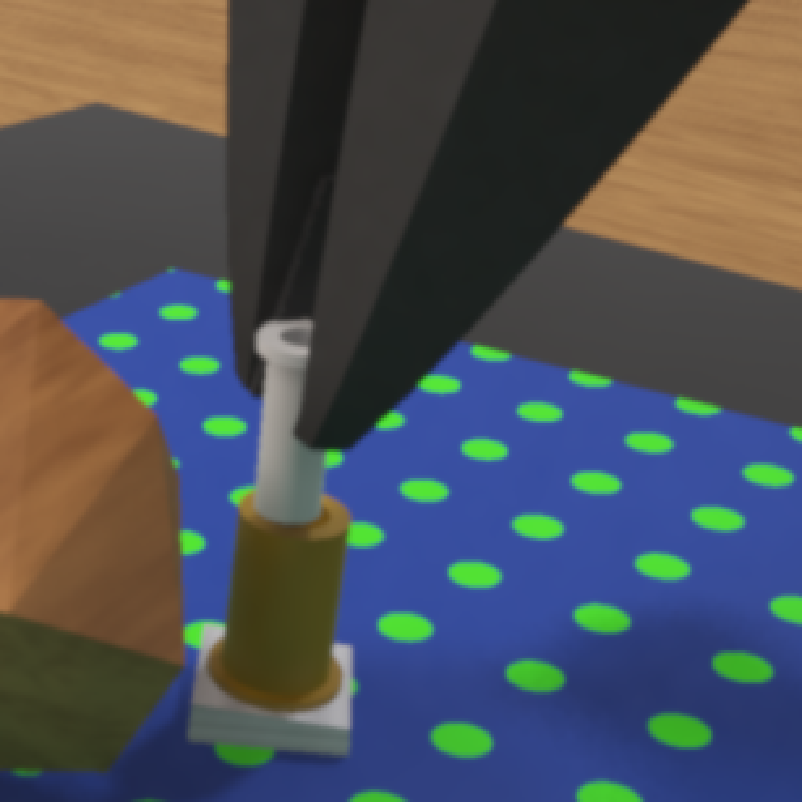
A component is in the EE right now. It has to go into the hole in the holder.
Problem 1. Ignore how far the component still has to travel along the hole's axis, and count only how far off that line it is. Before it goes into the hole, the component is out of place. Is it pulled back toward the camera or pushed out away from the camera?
Pulled back
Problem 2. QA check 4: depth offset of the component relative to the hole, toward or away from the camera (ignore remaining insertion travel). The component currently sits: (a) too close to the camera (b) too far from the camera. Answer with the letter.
a
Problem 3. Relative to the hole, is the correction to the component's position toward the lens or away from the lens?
Away from the lens
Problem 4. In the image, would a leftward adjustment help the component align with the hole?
No
